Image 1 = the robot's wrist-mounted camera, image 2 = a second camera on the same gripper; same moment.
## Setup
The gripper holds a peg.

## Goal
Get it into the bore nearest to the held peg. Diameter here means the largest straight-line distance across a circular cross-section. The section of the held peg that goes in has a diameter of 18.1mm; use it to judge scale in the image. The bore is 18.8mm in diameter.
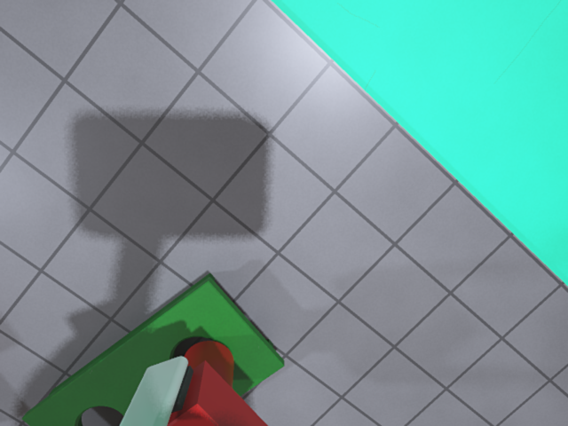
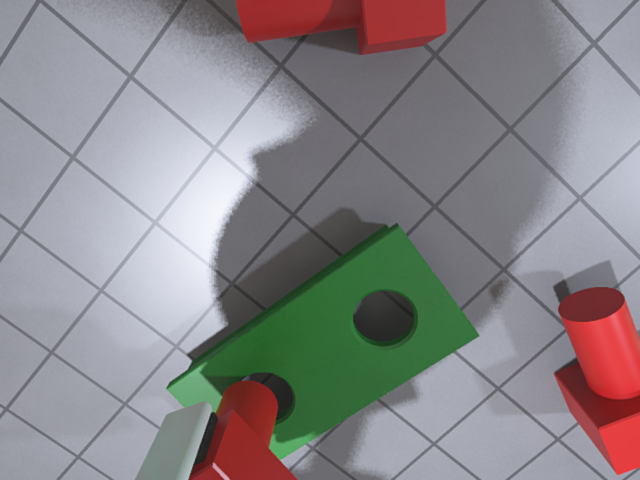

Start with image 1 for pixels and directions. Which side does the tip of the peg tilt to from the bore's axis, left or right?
Left
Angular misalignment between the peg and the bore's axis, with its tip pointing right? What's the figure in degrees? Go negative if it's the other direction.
-2
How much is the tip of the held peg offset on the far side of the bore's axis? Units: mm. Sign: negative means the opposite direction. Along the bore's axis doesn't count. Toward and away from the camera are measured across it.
-1.5
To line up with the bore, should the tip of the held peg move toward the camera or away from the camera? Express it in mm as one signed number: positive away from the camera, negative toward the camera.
+1.5
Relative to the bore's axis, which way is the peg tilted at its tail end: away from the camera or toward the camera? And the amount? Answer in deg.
Toward, 1 degree
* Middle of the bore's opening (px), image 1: [198, 360]
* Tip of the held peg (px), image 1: [208, 363]
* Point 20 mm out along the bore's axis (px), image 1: [188, 398]
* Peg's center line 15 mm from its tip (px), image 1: [204, 390]
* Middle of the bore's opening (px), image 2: [263, 399]
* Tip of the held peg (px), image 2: [249, 405]
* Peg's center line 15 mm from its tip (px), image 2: [239, 437]
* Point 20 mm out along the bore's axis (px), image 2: [253, 442]
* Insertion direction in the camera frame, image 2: [0.03, -0.29, 0.96]
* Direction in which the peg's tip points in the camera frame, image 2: [0.06, -0.30, 0.95]
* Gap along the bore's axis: 2.4 mm
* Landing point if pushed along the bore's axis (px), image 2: [250, 400]
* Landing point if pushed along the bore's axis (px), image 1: [209, 359]
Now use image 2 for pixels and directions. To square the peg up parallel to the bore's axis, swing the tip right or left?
Left
